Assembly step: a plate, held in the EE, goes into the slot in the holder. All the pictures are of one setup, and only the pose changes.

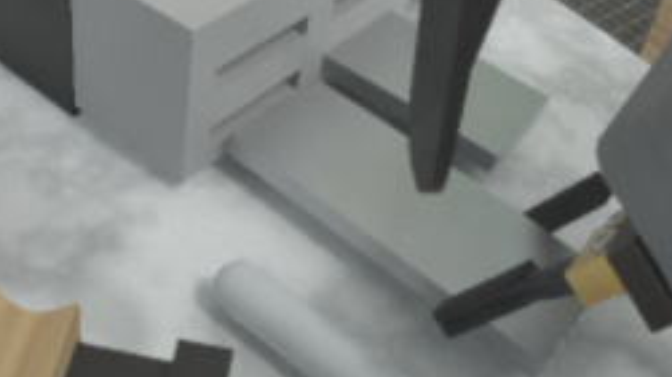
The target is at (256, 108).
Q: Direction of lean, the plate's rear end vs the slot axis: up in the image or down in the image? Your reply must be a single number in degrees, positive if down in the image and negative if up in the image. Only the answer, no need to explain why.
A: +2

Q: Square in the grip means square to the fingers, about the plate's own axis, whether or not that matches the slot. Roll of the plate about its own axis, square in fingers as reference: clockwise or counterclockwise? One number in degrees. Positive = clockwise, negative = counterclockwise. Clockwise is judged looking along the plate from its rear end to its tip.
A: -4

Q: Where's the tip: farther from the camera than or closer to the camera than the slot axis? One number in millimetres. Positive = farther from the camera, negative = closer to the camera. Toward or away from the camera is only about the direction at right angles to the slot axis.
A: +7

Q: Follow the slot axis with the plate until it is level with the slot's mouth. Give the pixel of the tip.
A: (267, 110)

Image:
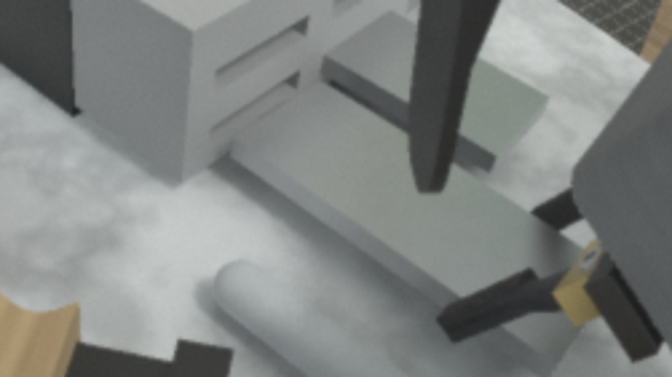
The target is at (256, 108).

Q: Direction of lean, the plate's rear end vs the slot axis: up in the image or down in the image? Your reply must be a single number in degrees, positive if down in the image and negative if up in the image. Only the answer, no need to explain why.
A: +1

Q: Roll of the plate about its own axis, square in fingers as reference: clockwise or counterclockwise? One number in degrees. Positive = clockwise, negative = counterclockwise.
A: +1

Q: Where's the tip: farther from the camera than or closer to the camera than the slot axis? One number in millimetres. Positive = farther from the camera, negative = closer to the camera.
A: +4

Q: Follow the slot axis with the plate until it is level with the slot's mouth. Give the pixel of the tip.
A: (263, 108)

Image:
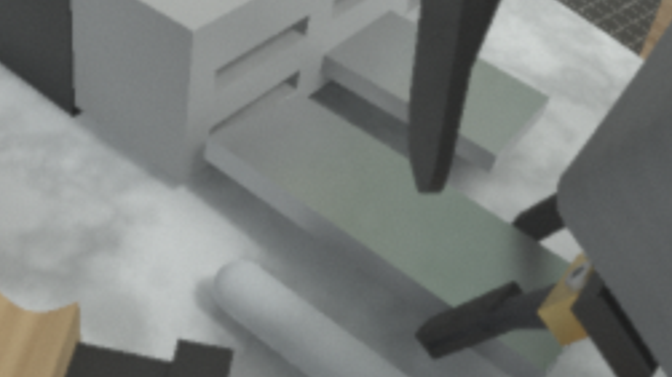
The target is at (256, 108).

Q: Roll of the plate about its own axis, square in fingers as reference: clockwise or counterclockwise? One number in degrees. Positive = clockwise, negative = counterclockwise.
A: +8

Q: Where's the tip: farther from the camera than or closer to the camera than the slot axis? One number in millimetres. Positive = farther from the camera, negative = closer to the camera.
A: -4

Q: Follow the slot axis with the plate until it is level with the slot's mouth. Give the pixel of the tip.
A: (242, 116)

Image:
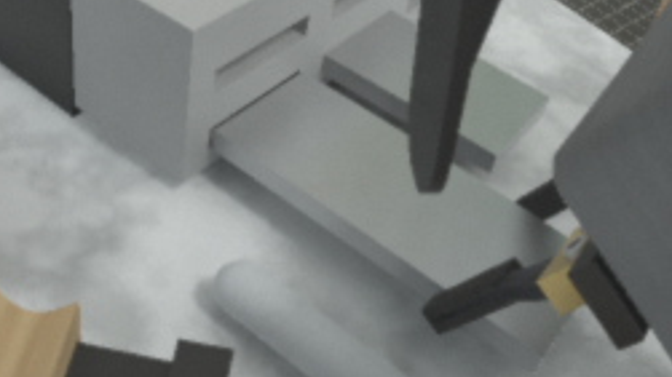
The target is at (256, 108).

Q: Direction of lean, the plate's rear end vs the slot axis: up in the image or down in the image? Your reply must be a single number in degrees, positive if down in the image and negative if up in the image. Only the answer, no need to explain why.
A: 0

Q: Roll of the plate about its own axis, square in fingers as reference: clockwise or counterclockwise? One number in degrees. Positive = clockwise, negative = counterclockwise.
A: 0

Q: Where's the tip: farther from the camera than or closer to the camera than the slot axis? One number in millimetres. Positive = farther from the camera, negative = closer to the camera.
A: 0

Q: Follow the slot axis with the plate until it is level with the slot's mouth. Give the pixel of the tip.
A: (256, 107)

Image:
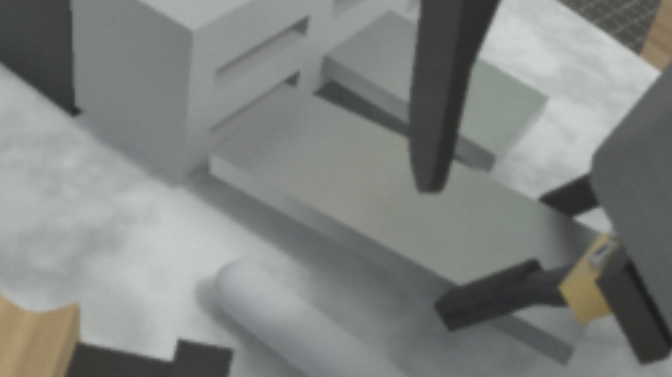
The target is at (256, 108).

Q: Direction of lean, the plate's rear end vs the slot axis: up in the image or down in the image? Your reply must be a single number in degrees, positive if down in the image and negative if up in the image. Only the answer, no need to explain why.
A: -6

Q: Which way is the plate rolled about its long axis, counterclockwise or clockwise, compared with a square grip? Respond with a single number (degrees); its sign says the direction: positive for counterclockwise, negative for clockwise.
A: +1

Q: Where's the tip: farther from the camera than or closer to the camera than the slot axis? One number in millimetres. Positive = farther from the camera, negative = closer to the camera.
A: -5

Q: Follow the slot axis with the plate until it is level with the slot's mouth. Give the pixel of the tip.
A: (239, 118)

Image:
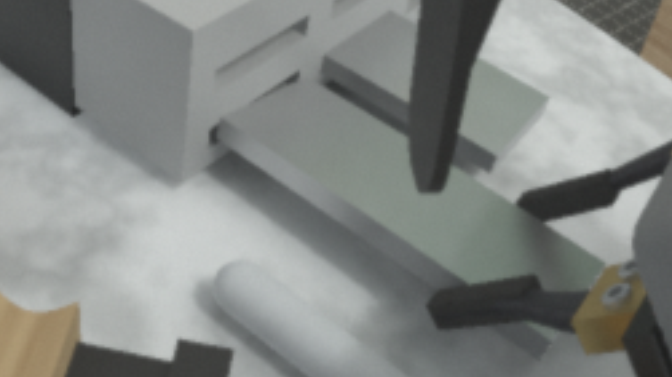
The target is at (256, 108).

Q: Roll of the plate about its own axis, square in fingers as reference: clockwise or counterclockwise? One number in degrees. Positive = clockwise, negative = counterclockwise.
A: +8

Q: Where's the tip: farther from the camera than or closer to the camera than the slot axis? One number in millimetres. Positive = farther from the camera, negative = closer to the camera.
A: +2

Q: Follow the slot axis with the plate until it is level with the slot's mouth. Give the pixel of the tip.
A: (261, 104)

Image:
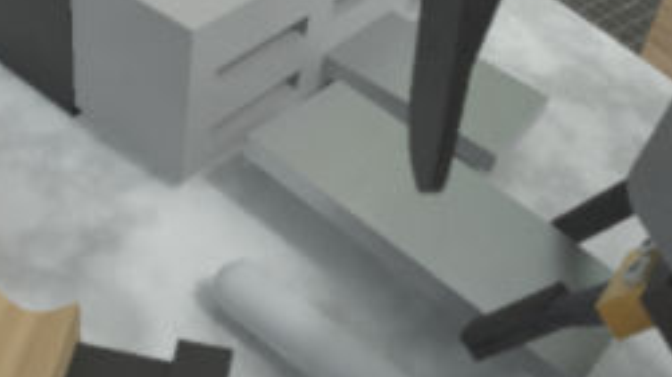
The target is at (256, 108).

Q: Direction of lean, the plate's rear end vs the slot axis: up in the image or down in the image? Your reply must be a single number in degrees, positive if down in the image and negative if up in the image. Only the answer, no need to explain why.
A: +3

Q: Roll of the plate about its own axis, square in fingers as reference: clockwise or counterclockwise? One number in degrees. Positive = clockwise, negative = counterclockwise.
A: 0

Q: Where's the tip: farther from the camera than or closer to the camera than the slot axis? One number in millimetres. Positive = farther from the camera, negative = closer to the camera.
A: -4

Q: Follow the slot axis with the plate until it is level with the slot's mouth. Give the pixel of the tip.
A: (258, 93)

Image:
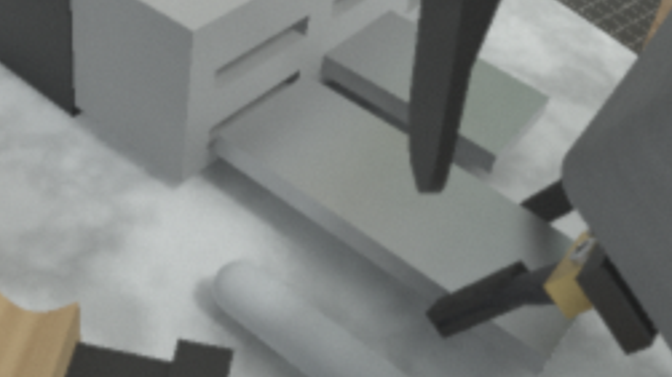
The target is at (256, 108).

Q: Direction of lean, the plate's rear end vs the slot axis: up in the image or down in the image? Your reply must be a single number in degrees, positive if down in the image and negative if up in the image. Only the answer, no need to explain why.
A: 0

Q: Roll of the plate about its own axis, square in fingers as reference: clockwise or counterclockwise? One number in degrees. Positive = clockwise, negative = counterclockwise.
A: 0

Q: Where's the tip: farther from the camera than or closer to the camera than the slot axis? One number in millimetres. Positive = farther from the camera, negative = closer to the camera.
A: 0

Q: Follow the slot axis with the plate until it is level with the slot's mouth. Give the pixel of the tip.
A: (256, 108)
